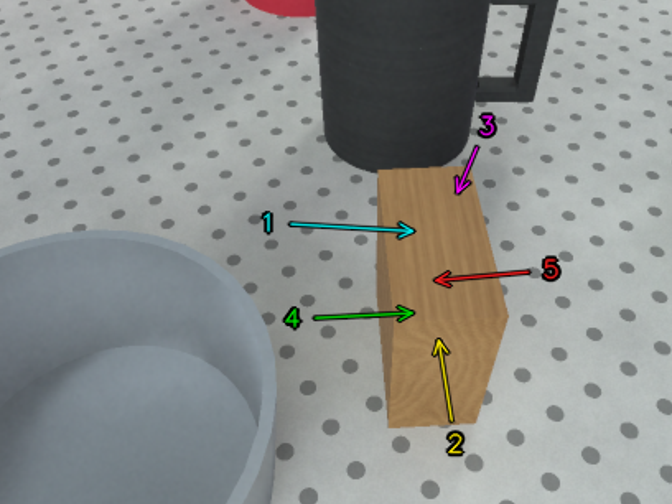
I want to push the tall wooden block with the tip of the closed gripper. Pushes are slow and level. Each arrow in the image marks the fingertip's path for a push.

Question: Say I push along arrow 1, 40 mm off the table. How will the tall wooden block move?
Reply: It slides, and turns clockwise by about 35° (seen from above).
